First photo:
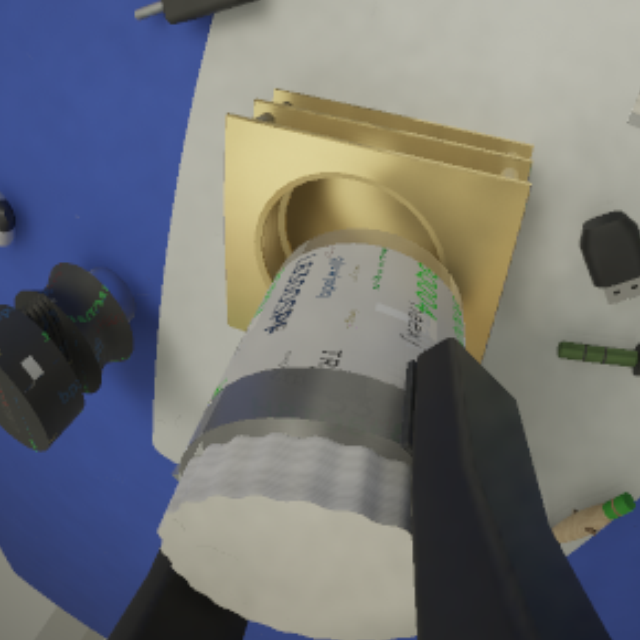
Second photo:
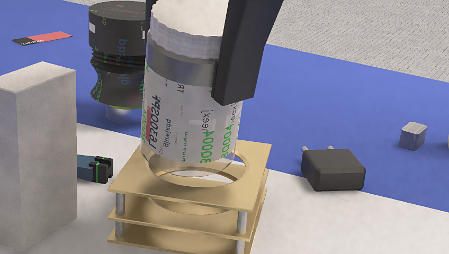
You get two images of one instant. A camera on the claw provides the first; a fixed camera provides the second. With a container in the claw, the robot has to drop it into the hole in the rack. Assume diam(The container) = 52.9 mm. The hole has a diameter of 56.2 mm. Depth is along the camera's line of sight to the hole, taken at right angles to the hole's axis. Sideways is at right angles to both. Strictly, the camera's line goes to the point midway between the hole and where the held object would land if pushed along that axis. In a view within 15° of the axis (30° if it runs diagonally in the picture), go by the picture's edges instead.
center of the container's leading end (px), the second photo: (187, 150)
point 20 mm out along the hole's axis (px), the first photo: (321, 307)
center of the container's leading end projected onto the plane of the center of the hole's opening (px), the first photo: (378, 289)
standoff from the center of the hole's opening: 11.6 mm
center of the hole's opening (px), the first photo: (346, 268)

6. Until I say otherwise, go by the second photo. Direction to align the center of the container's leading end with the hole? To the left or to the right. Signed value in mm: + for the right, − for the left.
6.1

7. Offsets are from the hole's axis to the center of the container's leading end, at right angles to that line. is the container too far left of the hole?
yes
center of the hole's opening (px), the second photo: (197, 162)
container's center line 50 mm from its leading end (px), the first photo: (338, 445)
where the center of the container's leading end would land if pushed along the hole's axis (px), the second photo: (186, 169)
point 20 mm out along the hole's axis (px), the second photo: (199, 131)
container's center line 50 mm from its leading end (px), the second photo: (195, 72)

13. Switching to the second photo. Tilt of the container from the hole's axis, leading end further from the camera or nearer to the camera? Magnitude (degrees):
further, 10°
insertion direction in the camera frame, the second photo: [-0.07, 0.92, 0.39]
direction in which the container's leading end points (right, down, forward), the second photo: [-0.12, 0.83, 0.54]

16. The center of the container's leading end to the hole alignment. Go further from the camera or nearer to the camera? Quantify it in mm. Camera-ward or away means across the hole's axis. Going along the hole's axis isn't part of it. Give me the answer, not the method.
further, 9.3 mm

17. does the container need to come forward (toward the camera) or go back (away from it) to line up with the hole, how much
back, 9.3 mm
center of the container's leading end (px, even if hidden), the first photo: (366, 312)

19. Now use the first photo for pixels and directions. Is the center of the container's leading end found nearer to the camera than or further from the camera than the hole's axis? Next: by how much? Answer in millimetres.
further, 0.9 mm
